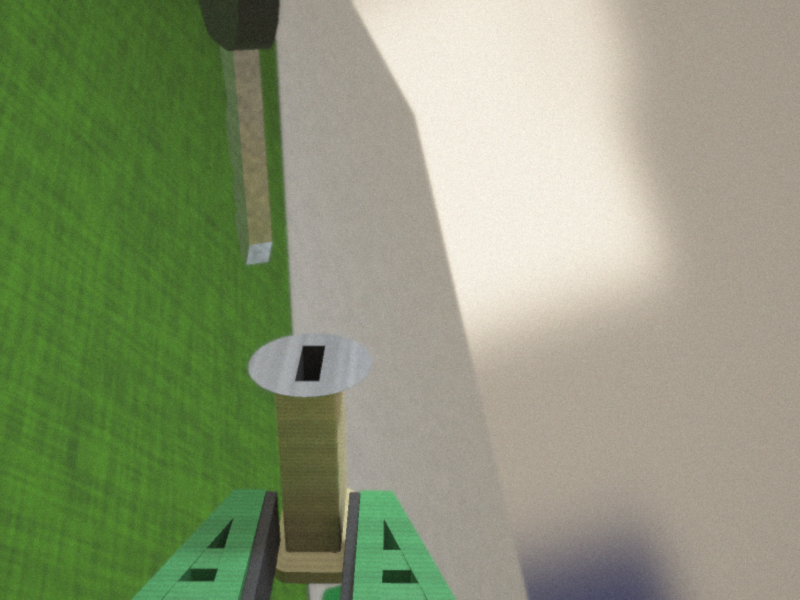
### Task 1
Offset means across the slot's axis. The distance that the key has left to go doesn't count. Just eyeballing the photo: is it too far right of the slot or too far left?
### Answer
It's too far left.

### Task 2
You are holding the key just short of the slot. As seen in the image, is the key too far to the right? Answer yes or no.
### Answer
No

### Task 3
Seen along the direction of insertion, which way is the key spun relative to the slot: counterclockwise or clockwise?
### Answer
It's spun counterclockwise.

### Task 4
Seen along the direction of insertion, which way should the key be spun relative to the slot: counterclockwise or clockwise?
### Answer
It should be spun clockwise.
